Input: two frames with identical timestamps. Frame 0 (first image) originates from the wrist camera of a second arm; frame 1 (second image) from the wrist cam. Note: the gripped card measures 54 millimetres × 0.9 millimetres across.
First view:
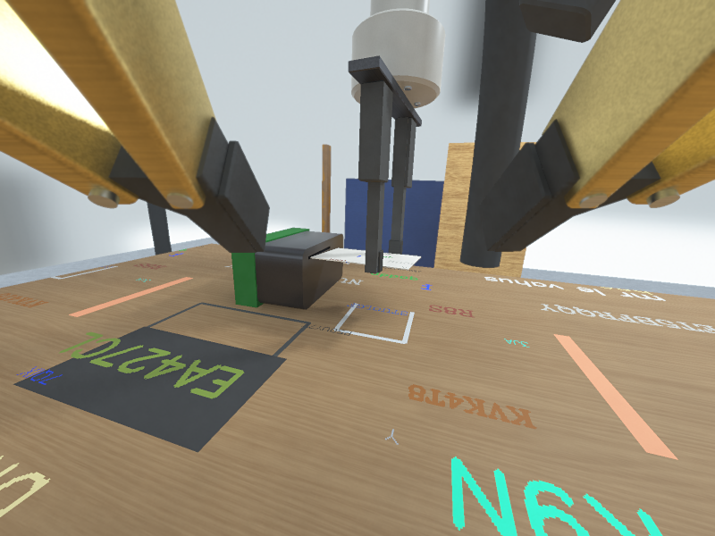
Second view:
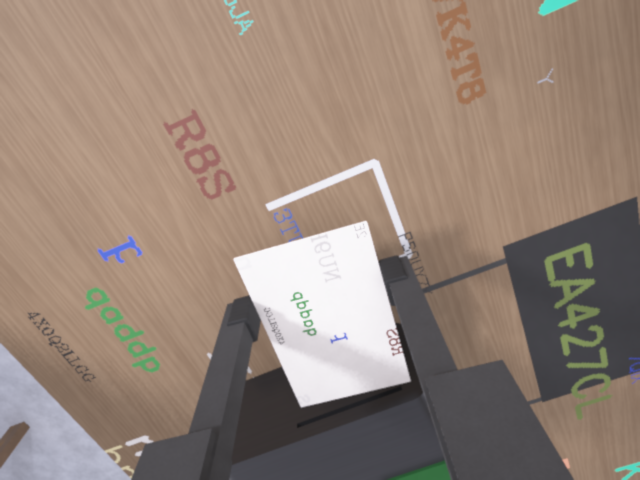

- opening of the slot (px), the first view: (320, 252)
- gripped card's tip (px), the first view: (325, 252)
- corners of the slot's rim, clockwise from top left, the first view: (308, 256), (330, 245), (330, 248), (308, 259)
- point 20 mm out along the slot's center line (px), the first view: (339, 253)
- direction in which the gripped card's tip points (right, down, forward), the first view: [-0.92, -0.12, 0.37]
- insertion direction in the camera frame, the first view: [-0.97, -0.11, 0.24]
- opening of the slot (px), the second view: (348, 407)
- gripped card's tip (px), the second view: (355, 394)
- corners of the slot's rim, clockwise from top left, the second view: (297, 423), (401, 385), (402, 389), (297, 428)
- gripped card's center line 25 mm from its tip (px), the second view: (341, 355)
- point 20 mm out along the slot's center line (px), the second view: (331, 379)
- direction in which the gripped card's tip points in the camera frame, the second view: [0.29, 0.85, 0.43]
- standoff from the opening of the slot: 8 mm
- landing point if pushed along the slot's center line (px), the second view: (361, 405)
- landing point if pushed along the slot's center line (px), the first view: (317, 251)

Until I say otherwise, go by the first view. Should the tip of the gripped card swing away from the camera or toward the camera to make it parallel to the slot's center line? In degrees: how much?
8 degrees toward

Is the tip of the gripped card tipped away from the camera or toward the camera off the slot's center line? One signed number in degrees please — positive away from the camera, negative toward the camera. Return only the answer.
8

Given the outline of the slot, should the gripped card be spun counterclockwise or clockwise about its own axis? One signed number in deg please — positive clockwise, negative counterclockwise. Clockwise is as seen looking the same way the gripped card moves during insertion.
-1

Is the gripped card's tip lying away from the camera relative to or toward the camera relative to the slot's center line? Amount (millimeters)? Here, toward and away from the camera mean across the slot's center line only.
7 mm toward

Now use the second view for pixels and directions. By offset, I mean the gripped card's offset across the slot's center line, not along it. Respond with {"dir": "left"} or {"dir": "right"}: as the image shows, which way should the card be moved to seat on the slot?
{"dir": "left"}

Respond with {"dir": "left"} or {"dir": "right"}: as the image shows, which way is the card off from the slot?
{"dir": "right"}
